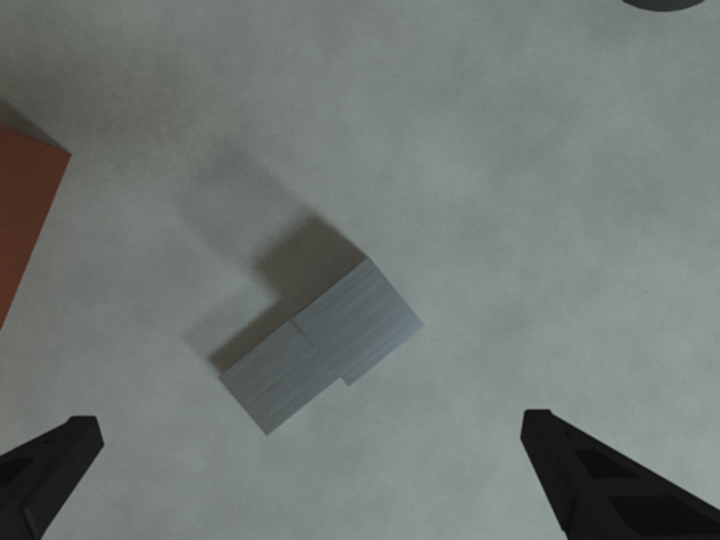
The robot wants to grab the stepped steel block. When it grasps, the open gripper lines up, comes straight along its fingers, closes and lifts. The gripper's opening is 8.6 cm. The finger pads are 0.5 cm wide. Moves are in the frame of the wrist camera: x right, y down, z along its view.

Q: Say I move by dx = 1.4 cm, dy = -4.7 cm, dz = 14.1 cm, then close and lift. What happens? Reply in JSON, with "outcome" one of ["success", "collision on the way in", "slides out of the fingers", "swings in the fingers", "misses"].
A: {"outcome": "slides out of the fingers"}

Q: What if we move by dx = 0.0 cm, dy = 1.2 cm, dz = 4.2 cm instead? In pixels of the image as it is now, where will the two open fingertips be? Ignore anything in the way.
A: (181, 421) and (471, 416)

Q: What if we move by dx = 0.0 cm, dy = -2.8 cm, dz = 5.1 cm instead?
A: (192, 284) and (464, 280)
